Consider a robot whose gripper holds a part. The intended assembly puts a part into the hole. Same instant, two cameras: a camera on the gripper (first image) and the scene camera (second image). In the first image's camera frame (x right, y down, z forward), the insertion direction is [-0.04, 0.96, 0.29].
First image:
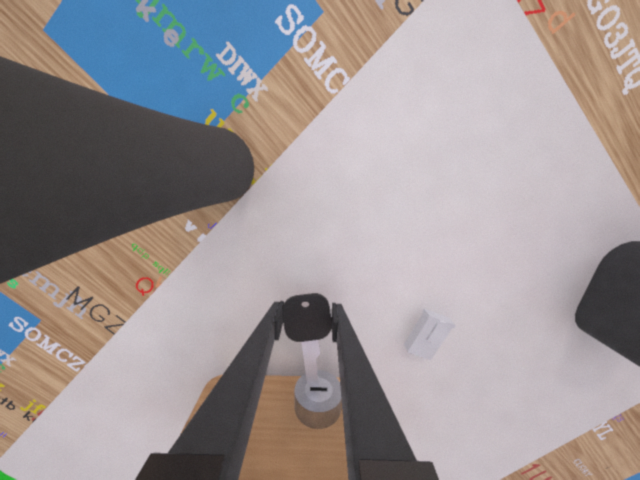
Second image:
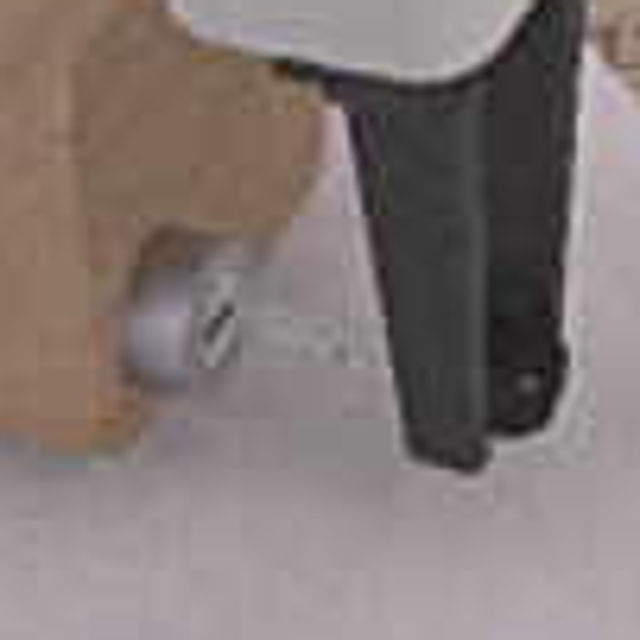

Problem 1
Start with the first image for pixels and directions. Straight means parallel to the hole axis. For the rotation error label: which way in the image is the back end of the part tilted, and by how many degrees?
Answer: Left, 8.8°
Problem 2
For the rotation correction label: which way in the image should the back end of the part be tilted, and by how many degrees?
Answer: Right, 8.8°
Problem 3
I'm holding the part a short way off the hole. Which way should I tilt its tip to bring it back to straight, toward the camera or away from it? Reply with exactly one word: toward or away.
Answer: away
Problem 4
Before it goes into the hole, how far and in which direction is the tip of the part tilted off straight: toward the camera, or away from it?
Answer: 7.1° toward the camera
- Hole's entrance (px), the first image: [318, 389]
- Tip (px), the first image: [316, 385]
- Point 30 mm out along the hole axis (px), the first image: [320, 342]
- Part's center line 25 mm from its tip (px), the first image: [310, 342]
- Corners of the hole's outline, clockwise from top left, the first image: [309, 387], [327, 387], [327, 391], [309, 391]
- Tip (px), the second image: [237, 318]
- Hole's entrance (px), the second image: [218, 320]
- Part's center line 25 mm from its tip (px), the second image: [396, 353]
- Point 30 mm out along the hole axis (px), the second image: [400, 360]
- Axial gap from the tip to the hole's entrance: 2.5 mm
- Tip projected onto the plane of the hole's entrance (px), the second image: [222, 315]
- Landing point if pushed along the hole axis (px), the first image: [315, 389]
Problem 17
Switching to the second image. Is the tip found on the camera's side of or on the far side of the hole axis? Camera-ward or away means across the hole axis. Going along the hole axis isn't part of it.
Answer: Far side
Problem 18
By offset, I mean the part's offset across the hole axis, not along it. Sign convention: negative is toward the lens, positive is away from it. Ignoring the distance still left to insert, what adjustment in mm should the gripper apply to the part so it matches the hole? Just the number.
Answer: -1.1
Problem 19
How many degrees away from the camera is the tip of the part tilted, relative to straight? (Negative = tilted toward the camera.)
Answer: -11.3°
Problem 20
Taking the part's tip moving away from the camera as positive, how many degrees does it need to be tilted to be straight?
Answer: 11.3°
